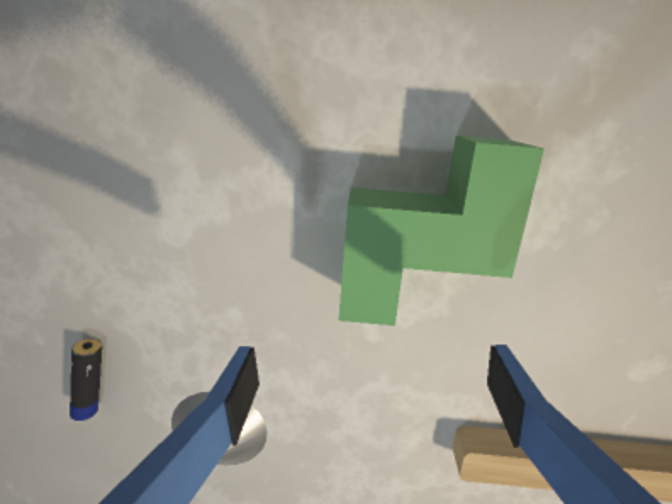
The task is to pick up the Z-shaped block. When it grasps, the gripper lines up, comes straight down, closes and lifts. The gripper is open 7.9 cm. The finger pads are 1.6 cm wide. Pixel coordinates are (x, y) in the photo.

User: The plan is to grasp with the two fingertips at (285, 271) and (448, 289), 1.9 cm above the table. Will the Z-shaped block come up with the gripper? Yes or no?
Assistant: Yes
